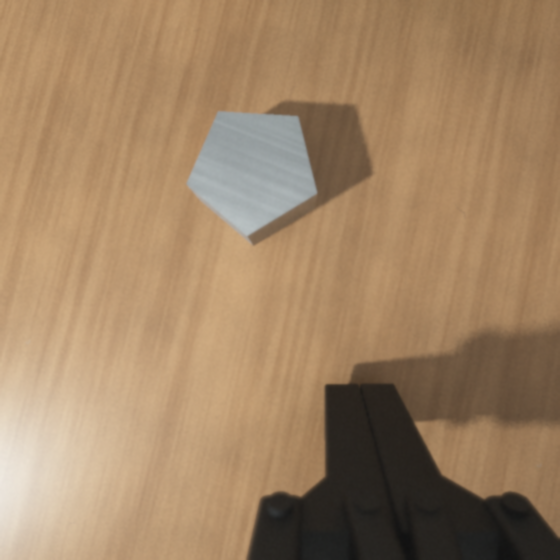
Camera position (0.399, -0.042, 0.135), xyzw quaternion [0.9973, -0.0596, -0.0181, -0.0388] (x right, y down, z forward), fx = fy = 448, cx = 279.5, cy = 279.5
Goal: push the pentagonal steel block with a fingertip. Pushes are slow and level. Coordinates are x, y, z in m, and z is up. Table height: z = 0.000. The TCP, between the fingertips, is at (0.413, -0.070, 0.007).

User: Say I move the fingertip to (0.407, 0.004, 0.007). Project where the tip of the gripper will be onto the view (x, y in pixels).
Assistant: (304, 153)

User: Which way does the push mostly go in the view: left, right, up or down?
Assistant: up

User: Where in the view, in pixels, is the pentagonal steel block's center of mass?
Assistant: (256, 177)

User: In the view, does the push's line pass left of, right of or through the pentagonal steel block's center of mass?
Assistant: Right of it

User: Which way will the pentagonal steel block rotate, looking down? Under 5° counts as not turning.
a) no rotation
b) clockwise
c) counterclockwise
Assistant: c
